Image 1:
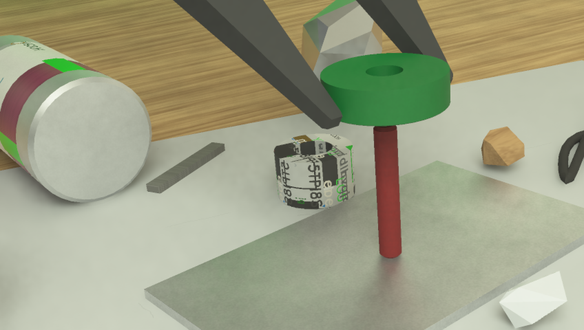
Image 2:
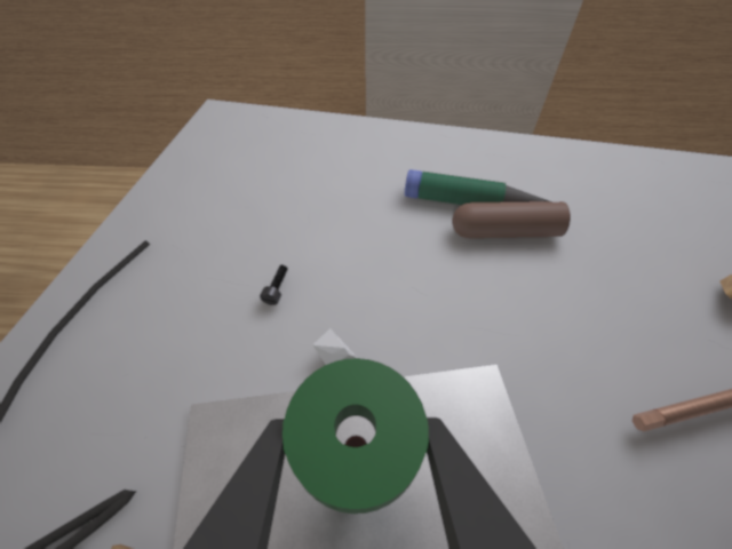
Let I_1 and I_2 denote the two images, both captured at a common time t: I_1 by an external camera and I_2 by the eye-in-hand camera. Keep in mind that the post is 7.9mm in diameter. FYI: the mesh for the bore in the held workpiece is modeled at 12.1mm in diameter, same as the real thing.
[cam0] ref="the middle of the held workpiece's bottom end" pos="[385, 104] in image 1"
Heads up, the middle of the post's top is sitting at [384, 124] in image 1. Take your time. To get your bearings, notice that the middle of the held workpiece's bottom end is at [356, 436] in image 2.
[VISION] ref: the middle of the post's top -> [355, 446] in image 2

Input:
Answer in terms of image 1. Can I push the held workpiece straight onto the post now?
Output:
Yes. It's lined up and straight, so push it straight on.
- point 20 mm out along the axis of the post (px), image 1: [382, 66]
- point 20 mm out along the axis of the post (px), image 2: [354, 428]
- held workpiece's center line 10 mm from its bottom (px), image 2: [355, 426]
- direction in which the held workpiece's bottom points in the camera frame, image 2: [0.02, 0.60, 0.80]
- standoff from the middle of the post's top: 7.6 mm
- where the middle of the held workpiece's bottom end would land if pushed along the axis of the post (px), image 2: [356, 442]
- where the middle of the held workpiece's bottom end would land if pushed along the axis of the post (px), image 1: [386, 125]
